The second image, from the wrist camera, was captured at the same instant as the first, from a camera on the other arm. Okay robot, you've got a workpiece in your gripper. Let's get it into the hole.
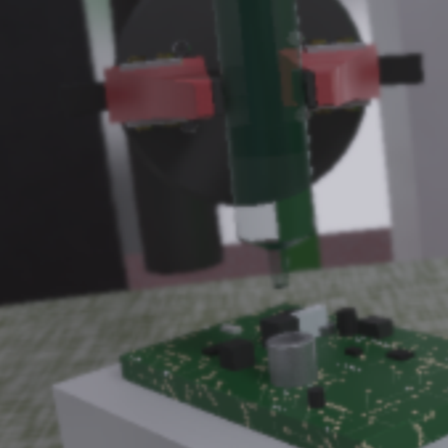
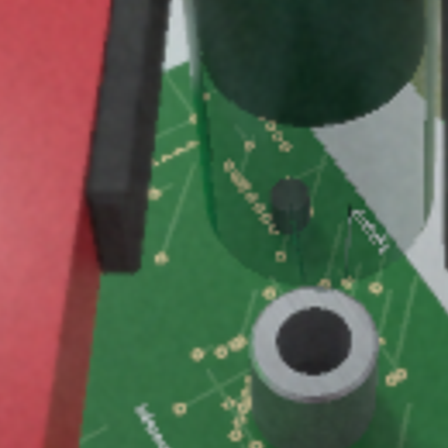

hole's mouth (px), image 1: (290, 338)
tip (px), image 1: (280, 286)
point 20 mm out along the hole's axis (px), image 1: (280, 252)
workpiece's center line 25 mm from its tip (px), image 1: (270, 175)
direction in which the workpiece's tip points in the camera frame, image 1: [0.10, 0.94, 0.34]
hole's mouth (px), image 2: (314, 340)
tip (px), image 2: (323, 271)
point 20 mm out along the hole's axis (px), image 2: (315, 204)
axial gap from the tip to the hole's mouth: 12.0 mm
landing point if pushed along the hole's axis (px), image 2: (322, 351)
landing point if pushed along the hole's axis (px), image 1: (286, 337)
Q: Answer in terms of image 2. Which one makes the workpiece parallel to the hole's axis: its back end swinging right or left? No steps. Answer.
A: right
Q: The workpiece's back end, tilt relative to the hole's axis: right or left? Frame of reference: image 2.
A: left
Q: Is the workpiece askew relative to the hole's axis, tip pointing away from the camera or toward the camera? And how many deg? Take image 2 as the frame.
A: 0 deg
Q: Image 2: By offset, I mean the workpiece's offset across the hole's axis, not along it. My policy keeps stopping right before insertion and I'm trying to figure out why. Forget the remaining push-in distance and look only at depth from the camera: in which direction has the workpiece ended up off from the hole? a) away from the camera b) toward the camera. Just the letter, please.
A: b
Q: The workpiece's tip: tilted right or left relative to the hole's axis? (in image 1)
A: left
